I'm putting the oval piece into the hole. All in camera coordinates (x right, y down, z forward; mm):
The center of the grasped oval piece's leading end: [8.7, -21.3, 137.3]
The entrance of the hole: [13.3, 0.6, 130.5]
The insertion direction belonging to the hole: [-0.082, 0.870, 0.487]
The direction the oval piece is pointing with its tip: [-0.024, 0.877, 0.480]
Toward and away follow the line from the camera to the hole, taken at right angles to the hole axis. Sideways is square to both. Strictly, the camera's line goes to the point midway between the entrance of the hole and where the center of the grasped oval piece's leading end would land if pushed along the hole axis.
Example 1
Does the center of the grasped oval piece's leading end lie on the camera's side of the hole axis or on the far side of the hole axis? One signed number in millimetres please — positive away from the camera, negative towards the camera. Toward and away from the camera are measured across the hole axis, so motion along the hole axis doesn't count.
15.8
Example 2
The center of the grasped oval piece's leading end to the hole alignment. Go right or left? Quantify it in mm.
7.9 mm right
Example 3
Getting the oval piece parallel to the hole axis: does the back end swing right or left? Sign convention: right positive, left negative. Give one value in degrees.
3
